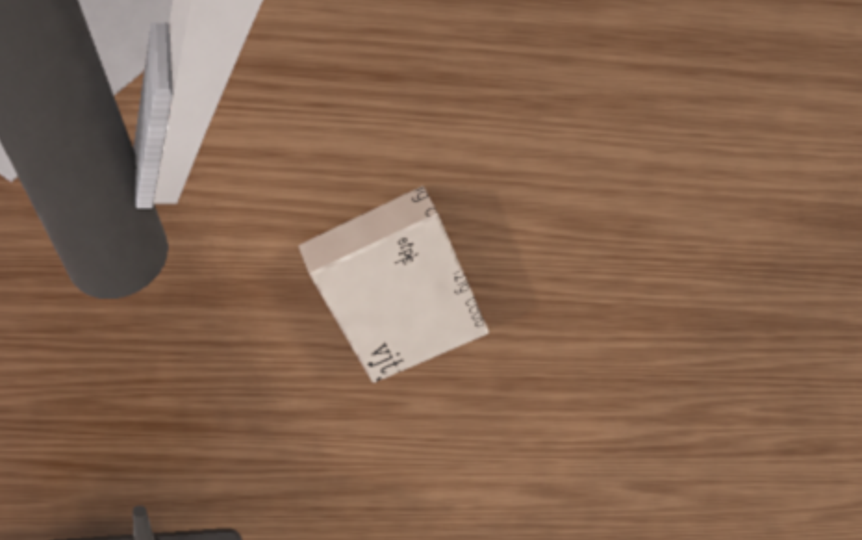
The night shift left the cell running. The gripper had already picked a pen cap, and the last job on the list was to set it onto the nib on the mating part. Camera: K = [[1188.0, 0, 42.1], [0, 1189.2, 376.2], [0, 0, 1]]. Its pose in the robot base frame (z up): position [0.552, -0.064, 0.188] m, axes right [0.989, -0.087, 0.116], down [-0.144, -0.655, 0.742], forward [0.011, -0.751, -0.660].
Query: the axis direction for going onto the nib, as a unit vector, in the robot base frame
[0.06, -1.00, -0.01]
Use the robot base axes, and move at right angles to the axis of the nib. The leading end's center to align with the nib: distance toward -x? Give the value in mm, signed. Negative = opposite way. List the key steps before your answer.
Move to the right ≈ -2.0 mm, along [1.00, 0.06, 0.05]
Move away from the viewer ≈ 0.1 mm, along [0.05, 0.01, -1.00]
x: -2.0 × 1.0 + 0.1 × 0.05 = -2.0 mm
Answer: 2.0
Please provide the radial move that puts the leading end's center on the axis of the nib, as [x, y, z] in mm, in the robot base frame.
[-2.0, -0.1, -0.2]
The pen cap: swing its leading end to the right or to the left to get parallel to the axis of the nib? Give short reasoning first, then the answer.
Leading end at [117, 256]
30 mm back along its center line: [31, 61]
If it were straight, that would be at [83, 14]
The difference has a component of 57.7 px to the left
At about 11.4 px/mm, that's 57.7 / 11.4 = 5.1 mm
Its tail end leans asin(5.1 / 30) = 10° that way, so its leading end points to the right
Answer: Left
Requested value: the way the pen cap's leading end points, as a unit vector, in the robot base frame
[0.24, -0.96, -0.15]
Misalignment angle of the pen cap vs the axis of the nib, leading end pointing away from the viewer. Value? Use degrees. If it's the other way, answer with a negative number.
9
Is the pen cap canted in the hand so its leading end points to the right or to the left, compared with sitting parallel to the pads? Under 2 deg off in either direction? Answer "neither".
Right
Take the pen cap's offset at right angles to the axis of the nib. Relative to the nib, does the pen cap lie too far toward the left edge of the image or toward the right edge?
It lies too far toward the right edge.
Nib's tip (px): [139, 511]
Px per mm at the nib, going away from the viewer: 6.0
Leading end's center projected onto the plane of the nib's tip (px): [153, 509]
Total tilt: 13 deg
